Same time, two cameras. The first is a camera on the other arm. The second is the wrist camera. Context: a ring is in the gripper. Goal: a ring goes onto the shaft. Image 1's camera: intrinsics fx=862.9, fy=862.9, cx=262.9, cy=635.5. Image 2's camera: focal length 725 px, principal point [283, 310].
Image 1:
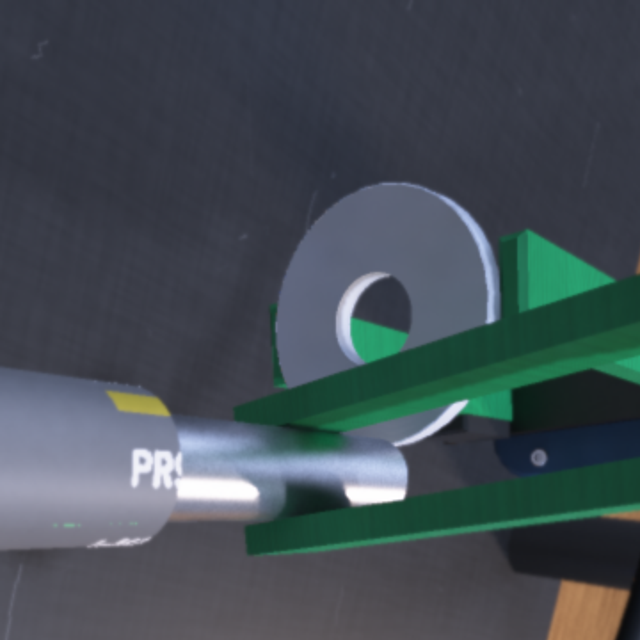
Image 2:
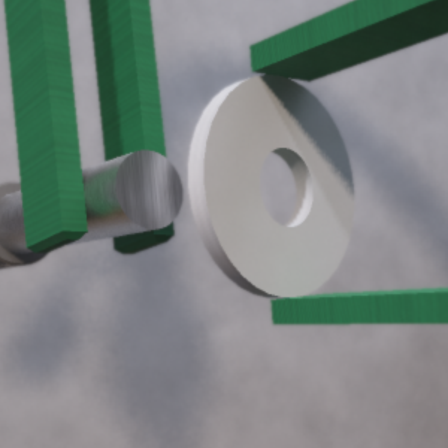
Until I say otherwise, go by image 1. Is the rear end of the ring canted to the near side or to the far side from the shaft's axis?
Far side

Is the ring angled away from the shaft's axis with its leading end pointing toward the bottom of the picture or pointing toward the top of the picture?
Down

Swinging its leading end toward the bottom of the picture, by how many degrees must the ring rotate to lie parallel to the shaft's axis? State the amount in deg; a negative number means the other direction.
-4
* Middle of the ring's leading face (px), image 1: [372, 320]
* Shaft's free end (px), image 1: [372, 478]
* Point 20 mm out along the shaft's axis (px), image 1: [428, 481]
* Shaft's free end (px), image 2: [150, 189]
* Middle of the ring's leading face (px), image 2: [270, 190]
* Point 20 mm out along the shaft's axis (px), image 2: [217, 172]
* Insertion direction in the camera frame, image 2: [-0.68, 0.02, 0.73]
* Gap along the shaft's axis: 1.7 mm
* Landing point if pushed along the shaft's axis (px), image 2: [265, 191]
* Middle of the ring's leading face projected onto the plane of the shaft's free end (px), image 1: [367, 318]

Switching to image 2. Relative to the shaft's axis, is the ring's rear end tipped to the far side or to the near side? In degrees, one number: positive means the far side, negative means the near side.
4
